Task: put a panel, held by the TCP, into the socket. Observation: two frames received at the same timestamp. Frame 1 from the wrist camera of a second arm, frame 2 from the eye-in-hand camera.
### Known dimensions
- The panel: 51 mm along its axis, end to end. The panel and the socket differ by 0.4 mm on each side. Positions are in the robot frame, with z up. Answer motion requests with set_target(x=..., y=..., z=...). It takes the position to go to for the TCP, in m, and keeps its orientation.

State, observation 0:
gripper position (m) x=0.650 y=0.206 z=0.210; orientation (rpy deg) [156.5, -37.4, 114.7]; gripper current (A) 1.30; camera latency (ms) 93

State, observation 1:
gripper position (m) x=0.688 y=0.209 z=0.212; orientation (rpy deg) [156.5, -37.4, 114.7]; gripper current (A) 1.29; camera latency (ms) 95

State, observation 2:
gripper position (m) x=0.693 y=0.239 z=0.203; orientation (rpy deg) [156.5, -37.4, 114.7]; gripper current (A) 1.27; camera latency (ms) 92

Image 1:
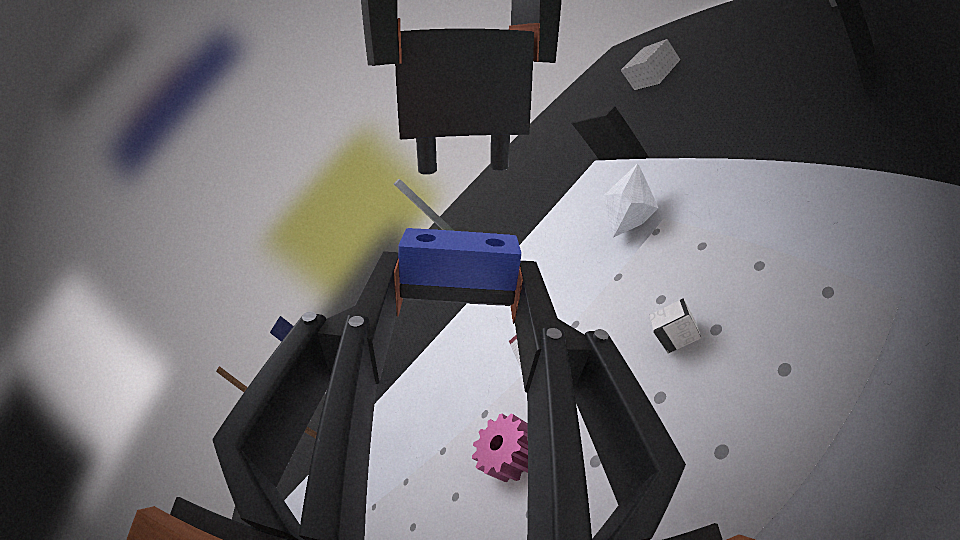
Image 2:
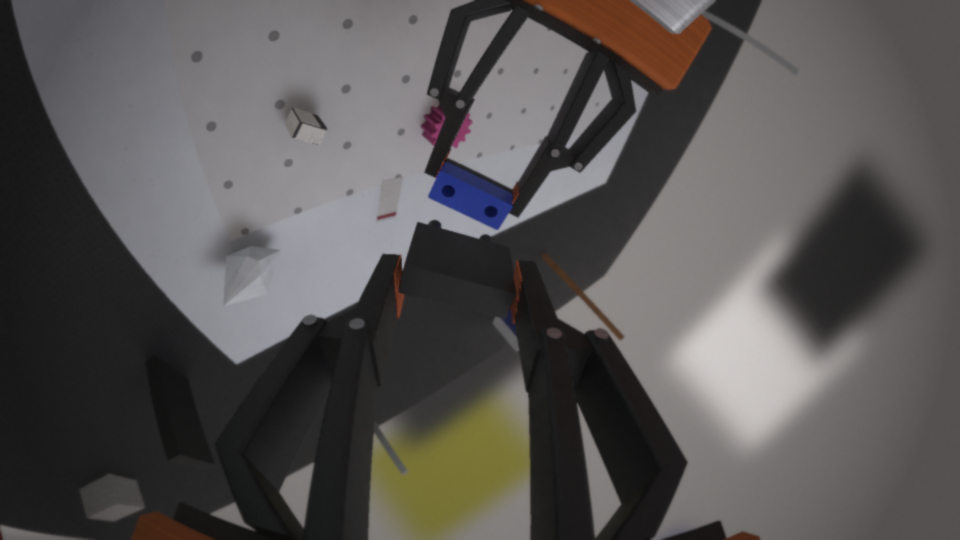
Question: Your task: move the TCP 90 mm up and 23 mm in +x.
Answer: set_target(x=0.716, y=0.239, z=0.293)

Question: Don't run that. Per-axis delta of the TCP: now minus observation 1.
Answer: x=0.005 y=0.030 z=-0.009

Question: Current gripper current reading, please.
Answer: 1.27 A
